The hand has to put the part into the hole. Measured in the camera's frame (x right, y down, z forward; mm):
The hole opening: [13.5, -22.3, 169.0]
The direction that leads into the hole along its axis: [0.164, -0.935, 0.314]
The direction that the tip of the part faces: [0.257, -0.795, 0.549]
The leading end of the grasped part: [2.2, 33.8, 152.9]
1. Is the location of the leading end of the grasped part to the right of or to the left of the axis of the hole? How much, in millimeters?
left, 1.6 mm
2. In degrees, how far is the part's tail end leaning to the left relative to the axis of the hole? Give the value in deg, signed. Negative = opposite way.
+6
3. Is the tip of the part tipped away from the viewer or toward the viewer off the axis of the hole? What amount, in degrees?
away, 16°
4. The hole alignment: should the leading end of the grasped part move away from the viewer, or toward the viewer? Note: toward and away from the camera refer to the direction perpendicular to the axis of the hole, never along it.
toward
